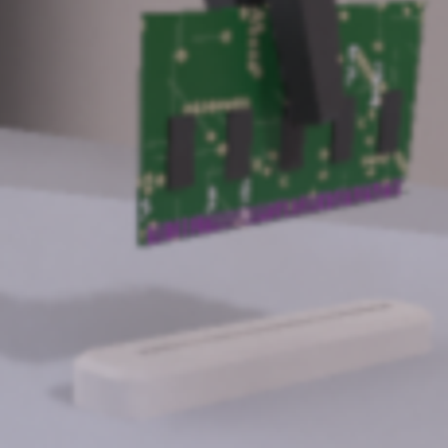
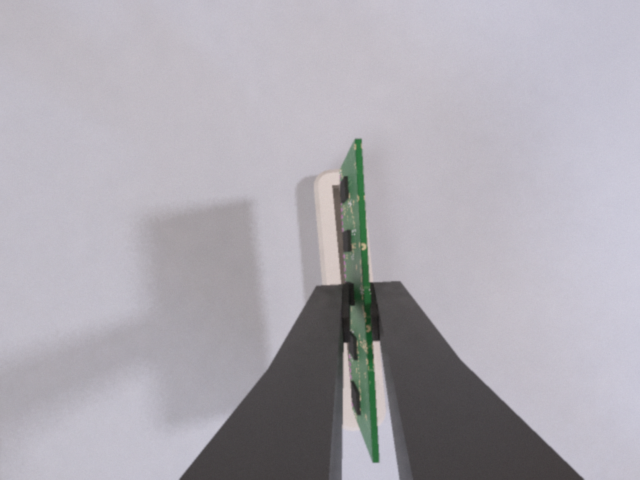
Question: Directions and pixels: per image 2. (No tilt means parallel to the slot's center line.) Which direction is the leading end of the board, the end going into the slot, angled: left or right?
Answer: left
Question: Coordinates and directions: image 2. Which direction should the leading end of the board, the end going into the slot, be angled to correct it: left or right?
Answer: right
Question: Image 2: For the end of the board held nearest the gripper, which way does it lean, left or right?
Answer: right
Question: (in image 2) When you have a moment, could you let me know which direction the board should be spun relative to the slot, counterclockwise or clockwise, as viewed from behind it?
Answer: Counterclockwise
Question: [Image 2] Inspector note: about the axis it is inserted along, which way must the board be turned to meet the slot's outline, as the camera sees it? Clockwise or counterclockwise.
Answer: counterclockwise
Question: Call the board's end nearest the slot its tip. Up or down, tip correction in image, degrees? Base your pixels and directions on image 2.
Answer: Down 4°
